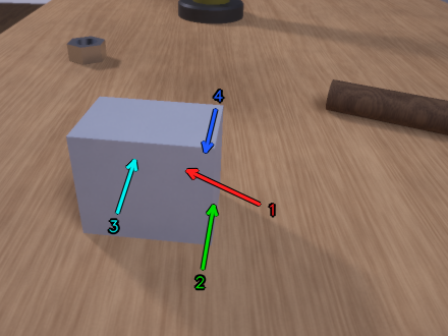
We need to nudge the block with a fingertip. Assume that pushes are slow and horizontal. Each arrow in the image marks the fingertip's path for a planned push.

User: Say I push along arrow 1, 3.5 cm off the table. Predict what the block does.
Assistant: It slides along with almost no turn.
